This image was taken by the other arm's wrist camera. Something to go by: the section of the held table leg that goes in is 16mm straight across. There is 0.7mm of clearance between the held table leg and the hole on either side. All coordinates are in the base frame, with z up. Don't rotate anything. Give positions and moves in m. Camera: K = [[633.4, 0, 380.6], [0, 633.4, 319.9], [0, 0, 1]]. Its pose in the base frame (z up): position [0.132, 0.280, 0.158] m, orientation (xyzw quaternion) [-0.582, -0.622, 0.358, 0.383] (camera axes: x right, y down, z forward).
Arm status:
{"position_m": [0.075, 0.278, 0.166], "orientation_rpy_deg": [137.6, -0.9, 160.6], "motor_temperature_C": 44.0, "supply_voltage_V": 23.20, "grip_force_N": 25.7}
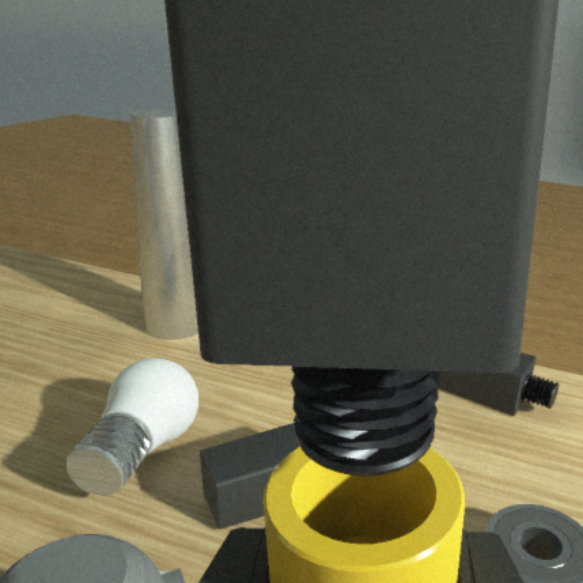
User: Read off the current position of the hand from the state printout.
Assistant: [0.075, 0.278, 0.166]
